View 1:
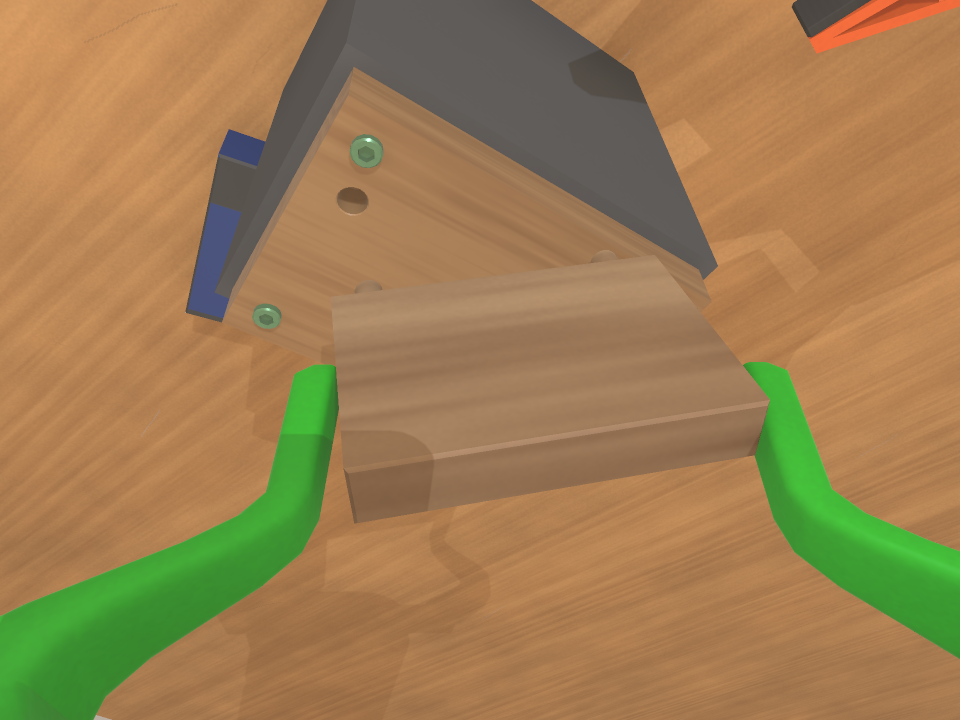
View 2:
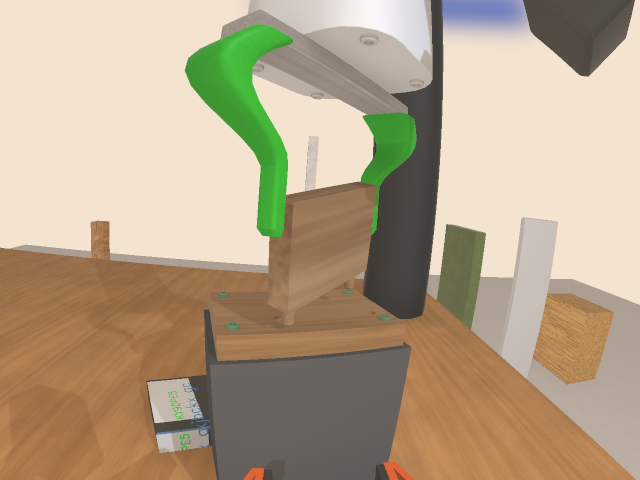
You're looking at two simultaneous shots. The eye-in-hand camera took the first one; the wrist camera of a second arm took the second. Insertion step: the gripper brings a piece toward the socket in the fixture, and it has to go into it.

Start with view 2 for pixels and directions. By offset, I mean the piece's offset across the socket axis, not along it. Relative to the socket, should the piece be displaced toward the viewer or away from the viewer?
Away from the viewer
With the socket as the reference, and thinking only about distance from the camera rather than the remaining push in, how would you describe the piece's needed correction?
Further from the camera
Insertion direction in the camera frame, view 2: [-0.07, 0.99, 0.14]
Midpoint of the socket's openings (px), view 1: (456, 254)
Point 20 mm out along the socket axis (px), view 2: (331, 261)
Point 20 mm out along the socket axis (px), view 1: (458, 344)
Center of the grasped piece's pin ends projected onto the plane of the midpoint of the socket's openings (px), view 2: (320, 318)
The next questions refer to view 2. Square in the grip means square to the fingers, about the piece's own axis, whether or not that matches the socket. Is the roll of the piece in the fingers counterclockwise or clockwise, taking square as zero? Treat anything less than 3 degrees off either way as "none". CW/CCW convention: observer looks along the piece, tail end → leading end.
none
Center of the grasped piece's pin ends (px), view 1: (487, 274)
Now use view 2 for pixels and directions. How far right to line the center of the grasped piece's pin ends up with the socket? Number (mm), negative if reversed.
2.4
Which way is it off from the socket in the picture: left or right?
Left
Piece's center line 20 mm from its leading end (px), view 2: (326, 250)
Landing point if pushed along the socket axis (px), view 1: (486, 252)
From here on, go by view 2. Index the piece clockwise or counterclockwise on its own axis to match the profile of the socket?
Clockwise
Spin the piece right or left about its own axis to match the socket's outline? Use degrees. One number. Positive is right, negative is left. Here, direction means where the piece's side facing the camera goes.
-34
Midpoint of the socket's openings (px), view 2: (327, 315)
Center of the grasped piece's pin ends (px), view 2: (321, 303)
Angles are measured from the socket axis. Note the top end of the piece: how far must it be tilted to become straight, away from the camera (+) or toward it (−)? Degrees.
12°
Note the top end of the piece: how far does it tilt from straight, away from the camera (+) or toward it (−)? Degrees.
-12°
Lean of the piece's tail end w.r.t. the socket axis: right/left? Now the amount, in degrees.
Right, 1 degree
